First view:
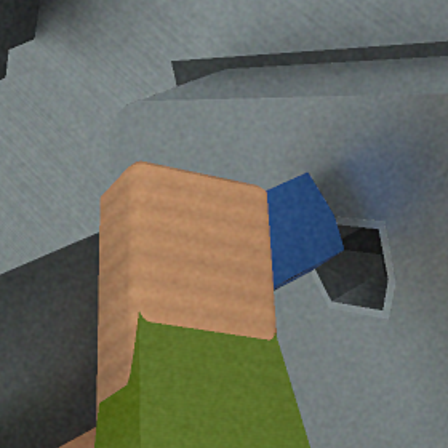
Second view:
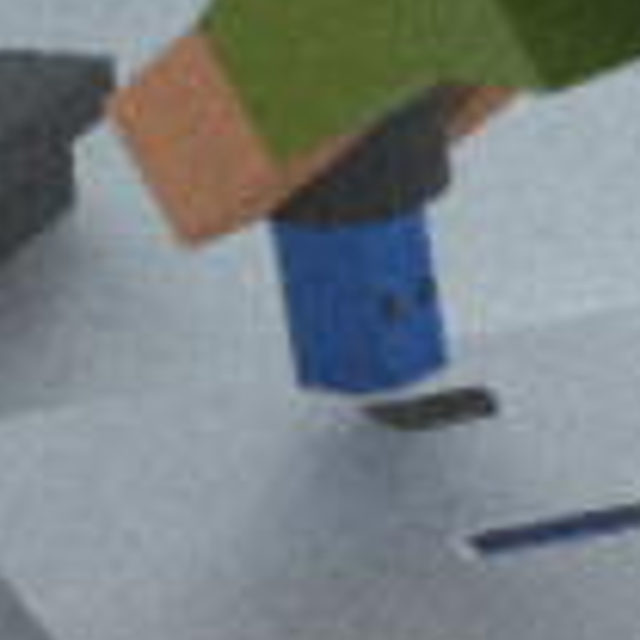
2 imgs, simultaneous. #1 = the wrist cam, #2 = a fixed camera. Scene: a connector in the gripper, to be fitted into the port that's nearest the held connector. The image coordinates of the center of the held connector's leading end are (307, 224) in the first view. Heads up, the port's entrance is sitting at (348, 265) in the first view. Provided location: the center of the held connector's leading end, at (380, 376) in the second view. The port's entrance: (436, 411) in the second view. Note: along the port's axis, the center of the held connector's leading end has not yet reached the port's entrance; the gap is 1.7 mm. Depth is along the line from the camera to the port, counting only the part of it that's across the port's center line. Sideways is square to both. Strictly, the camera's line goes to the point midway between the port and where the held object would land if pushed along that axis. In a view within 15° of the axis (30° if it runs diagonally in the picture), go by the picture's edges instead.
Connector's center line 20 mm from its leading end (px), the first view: (131, 310)
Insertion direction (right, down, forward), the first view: [0.76, -0.30, 0.58]
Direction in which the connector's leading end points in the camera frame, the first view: [0.79, -0.30, 0.53]
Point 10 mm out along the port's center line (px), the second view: (421, 262)
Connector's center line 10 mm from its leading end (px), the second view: (356, 230)
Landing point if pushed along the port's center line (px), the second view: (382, 400)
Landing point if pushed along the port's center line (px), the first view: (319, 218)
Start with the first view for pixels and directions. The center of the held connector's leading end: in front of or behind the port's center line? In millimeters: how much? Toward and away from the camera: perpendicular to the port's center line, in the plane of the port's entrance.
0 mm
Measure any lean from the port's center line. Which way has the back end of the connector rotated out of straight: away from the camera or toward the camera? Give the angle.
Away from the camera, 3°
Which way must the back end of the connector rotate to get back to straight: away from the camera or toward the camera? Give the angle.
Toward the camera, 3°
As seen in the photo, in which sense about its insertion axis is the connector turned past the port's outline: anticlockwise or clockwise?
anticlockwise
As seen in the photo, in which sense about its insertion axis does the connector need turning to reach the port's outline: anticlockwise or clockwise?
clockwise
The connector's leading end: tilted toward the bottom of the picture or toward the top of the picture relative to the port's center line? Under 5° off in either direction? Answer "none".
none
